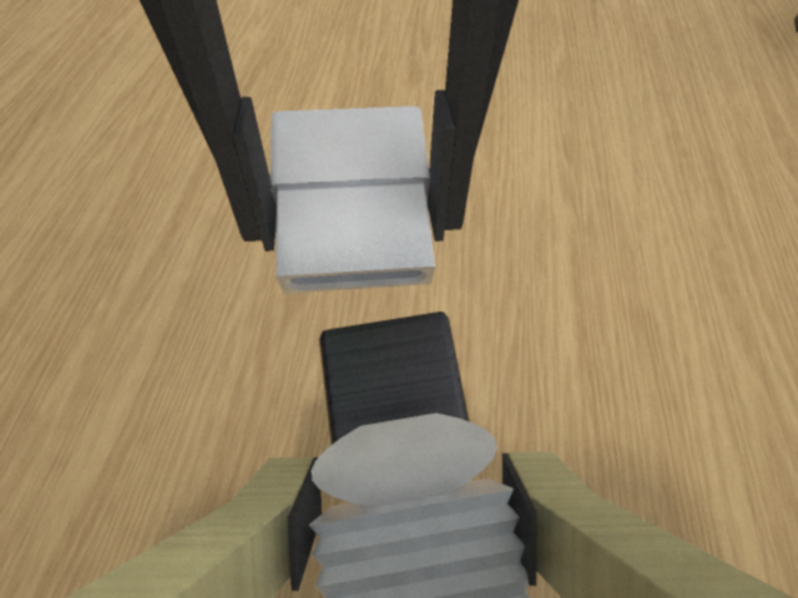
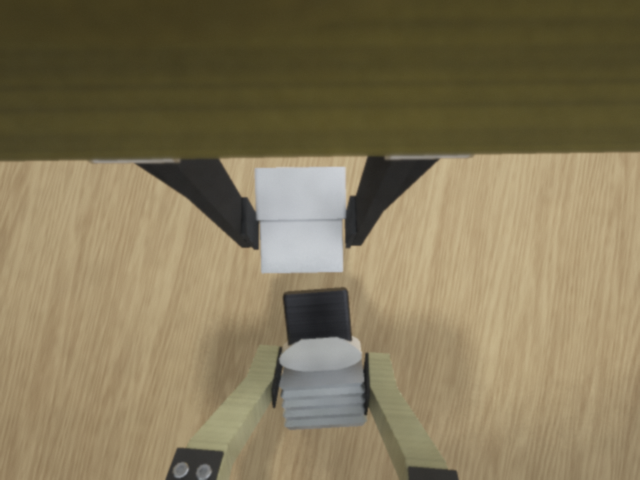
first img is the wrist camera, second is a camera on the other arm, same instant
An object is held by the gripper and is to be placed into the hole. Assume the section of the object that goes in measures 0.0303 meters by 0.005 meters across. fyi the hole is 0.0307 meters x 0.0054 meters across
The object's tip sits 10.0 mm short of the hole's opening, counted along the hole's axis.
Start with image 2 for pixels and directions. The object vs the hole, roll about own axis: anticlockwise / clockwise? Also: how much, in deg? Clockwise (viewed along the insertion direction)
3° anticlockwise

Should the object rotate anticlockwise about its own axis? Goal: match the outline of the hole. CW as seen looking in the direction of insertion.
no

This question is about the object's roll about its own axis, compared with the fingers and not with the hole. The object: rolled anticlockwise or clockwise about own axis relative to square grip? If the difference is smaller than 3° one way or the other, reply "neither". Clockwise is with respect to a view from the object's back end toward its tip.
neither

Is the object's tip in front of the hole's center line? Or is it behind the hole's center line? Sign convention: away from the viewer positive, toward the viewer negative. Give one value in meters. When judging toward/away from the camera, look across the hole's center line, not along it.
0.002

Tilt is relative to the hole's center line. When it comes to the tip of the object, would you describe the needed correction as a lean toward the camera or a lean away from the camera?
Away

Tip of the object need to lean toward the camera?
No

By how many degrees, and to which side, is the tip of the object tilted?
4° to the left

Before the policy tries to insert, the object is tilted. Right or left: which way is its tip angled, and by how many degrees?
Left, 4 degrees

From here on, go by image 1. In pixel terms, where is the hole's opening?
(357, 280)

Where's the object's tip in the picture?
(383, 322)

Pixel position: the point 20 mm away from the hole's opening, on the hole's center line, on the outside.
(362, 364)

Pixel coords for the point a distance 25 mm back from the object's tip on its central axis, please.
(400, 434)

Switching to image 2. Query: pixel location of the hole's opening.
(302, 270)

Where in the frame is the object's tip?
(314, 290)

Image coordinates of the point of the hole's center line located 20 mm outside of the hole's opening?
(303, 314)

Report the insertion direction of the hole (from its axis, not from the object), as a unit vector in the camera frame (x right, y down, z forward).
[-0.02, -0.99, -0.10]

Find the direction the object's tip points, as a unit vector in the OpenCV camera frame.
[-0.09, -0.98, -0.18]

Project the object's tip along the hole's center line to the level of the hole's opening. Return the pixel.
(314, 269)

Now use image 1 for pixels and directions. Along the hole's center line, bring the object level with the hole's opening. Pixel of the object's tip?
(380, 283)
